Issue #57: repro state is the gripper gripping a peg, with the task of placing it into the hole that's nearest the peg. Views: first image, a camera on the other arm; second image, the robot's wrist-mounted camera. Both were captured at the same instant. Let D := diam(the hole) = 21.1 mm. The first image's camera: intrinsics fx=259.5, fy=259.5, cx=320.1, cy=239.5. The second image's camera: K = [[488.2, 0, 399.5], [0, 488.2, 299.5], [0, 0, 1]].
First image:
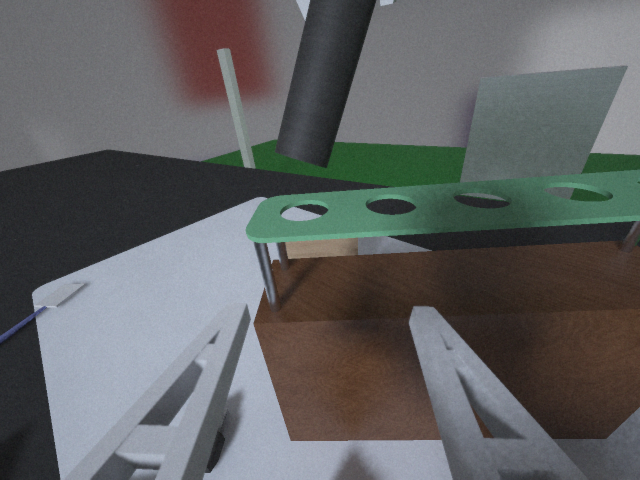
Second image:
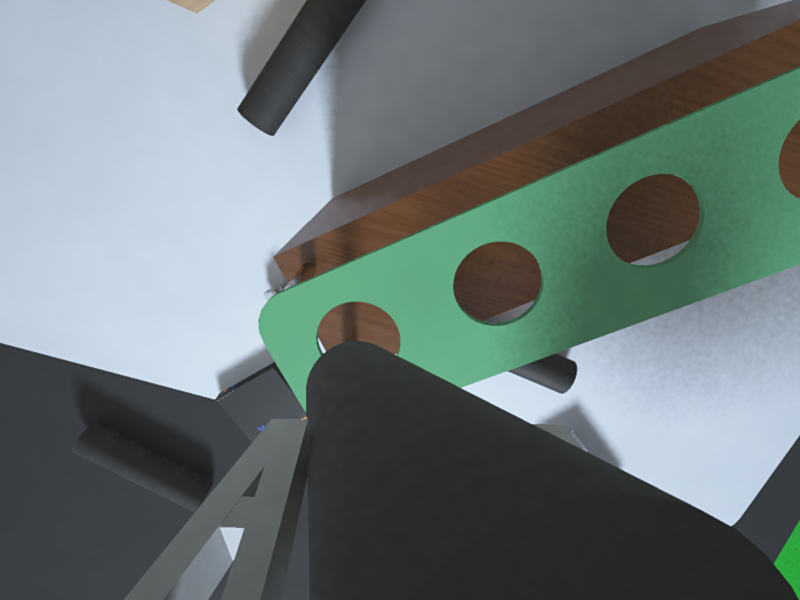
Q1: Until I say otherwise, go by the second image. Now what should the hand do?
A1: Swing the peg's tail end 7 degrees left and 25 degrees farther from the camera, pivoting on its tip. Shift the peg 2.2 mm left. Then guide it straight in.

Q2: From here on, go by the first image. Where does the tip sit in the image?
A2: (301, 160)

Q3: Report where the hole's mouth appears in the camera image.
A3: (304, 209)

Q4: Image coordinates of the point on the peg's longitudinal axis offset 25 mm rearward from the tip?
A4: (319, 89)

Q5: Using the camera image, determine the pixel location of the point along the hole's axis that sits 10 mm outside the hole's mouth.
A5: (301, 187)

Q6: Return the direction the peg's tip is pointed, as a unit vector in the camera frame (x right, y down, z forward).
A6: [-0.29, 0.92, 0.28]

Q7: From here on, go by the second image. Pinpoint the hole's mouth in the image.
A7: (358, 340)

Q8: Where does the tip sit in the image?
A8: (355, 390)

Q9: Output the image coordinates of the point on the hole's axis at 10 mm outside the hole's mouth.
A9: (353, 359)

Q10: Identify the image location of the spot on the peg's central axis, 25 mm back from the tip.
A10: (372, 416)

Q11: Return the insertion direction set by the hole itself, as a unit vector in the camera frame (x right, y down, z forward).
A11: [0.04, -0.36, 0.93]

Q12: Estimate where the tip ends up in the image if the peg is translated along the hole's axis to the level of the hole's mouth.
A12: (366, 344)

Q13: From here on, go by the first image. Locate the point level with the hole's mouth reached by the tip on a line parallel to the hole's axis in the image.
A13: (307, 211)
